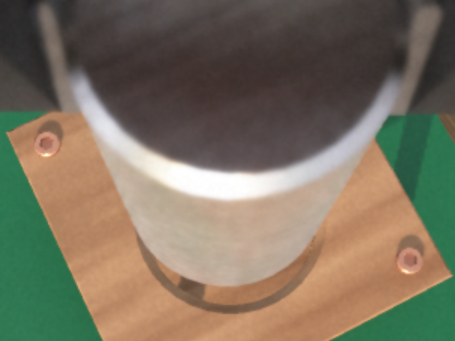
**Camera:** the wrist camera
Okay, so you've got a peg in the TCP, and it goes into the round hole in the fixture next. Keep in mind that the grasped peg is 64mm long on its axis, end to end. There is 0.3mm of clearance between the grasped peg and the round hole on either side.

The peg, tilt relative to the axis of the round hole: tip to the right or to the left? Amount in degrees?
0°

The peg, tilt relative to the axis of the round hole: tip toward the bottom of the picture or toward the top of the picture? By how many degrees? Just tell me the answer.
0°

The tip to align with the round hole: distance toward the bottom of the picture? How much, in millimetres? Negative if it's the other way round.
-0.2

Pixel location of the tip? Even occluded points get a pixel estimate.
(226,188)

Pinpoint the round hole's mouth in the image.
(230,216)

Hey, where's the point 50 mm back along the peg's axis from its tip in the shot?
(233,77)

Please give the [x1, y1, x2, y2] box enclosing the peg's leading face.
[137, 103, 315, 277]

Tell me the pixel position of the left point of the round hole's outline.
(144,216)

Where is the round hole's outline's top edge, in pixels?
(230,133)

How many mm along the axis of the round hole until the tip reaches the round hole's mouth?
Can't tell exactly when looking along the axis: probably 15 to 32 mm. A side view would help.

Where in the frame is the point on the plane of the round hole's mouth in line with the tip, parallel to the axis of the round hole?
(224,217)

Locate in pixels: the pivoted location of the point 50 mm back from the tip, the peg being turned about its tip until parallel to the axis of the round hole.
(233,77)

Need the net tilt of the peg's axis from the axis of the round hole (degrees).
0°

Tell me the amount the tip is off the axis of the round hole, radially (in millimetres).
1.0 mm
